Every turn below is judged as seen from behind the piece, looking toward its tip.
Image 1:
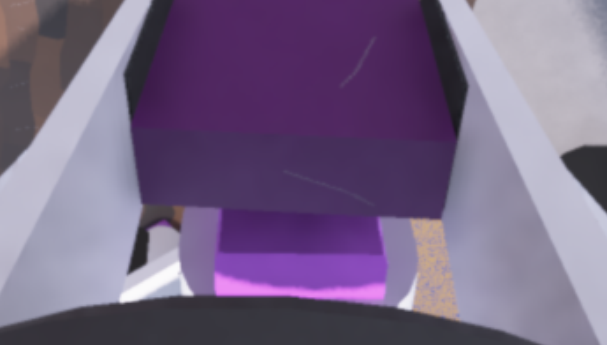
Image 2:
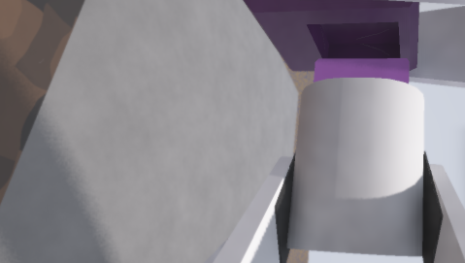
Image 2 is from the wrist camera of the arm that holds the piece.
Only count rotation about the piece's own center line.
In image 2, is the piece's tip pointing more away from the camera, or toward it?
Away
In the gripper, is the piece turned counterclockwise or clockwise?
Counterclockwise
